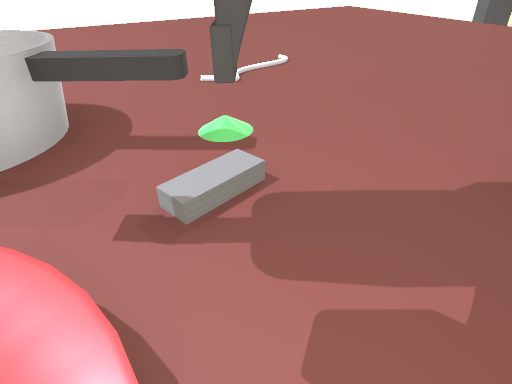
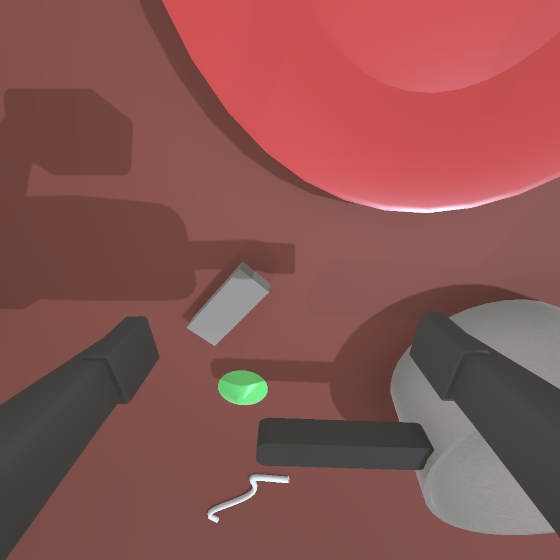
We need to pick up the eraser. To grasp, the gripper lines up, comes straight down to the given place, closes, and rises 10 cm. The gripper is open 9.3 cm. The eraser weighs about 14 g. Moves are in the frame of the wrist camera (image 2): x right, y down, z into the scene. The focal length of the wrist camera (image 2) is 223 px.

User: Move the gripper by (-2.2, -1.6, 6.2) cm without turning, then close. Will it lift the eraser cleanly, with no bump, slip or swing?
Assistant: Yes.

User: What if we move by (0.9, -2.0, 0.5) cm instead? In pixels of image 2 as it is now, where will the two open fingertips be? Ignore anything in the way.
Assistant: (183, 282) and (429, 279)

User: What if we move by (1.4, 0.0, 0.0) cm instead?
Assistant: (192, 337) and (452, 334)
